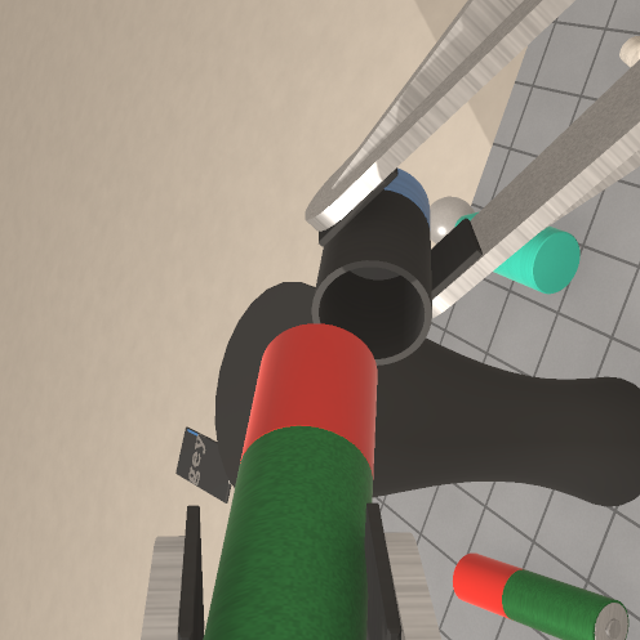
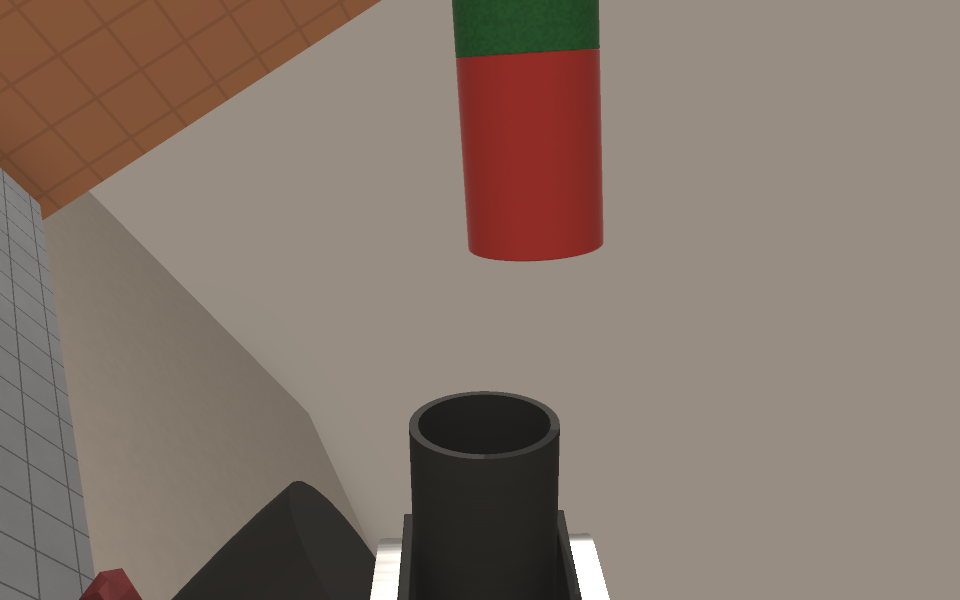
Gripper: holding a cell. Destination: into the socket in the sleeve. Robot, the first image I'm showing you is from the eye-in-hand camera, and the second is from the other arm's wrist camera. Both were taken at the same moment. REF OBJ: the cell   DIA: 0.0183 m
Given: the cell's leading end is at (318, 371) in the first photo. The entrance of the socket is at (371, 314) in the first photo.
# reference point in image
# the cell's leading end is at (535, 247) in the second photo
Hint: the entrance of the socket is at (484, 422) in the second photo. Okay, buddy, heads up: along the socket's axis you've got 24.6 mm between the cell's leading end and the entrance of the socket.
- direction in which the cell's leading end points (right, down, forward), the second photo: [0.06, 0.96, 0.28]

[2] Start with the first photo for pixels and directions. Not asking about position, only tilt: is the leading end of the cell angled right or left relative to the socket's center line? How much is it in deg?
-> left, 1°

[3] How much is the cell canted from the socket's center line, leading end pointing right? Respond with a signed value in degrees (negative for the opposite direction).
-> -1
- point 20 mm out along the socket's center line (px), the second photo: (483, 287)

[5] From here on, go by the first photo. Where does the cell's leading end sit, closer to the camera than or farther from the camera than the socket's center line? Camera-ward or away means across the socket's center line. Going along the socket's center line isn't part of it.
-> closer

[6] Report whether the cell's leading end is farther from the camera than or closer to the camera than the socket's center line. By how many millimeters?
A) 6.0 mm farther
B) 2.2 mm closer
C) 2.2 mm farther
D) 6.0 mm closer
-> B
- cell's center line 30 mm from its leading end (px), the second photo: (525, 14)
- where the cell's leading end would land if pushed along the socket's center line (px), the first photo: (330, 298)

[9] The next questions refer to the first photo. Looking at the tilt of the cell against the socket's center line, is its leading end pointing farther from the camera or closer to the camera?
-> closer

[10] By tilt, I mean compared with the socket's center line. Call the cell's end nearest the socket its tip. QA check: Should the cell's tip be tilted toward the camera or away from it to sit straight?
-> The tip should be tilted 3° away from the camera.

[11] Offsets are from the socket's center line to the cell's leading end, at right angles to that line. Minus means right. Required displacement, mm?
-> -7.5 mm
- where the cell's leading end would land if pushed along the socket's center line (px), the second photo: (533, 412)
